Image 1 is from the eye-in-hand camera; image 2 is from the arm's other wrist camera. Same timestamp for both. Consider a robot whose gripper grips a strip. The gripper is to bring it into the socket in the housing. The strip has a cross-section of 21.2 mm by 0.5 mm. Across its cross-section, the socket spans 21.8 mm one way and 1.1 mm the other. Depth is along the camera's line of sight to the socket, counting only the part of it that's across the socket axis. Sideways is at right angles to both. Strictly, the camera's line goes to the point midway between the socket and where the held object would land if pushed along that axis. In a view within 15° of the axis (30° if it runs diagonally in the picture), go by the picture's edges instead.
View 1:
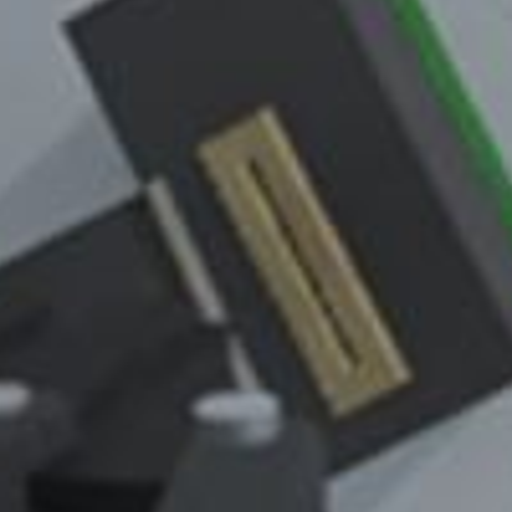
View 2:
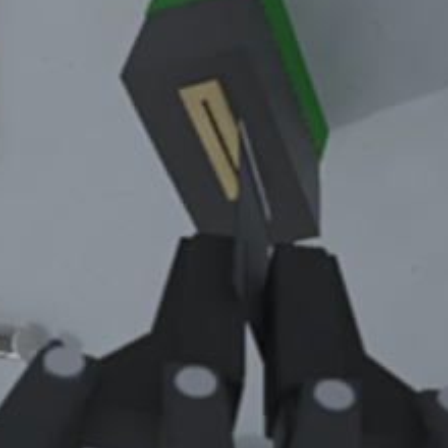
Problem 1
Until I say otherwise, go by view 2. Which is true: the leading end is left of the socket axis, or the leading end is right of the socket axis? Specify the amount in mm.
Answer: right, 6.8 mm
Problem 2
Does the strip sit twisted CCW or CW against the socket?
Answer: It sits twisted 5° CW.
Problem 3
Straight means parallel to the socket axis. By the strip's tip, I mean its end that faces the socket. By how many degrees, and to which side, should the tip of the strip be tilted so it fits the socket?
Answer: 3° to the right
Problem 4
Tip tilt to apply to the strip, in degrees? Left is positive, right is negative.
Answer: -3°
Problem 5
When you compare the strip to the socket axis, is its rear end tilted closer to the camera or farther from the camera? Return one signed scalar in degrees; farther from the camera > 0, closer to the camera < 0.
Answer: -7
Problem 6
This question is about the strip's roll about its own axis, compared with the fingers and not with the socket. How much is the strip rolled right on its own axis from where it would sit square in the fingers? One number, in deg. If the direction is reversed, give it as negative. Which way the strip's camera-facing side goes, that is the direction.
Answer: -23
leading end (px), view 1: [208, 287]
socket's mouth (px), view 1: [299, 262]
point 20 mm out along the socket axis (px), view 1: [244, 285]
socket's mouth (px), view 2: [222, 144]
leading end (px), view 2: [254, 167]
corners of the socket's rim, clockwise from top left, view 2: [200, 101], [205, 100], [243, 184], [238, 186]
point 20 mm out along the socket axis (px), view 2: [211, 210]
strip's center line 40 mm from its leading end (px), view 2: [254, 310]
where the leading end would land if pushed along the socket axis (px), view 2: [257, 144]
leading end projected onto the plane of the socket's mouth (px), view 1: [231, 278]
